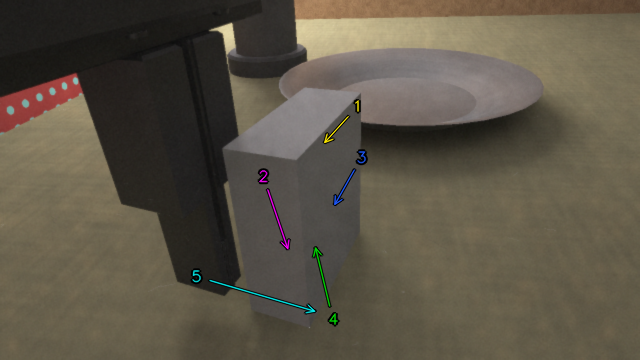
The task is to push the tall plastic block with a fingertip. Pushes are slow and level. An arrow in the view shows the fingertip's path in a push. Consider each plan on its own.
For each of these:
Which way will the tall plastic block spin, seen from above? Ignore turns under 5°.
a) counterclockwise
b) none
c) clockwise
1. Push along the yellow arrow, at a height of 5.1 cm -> b
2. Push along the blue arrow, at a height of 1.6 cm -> b
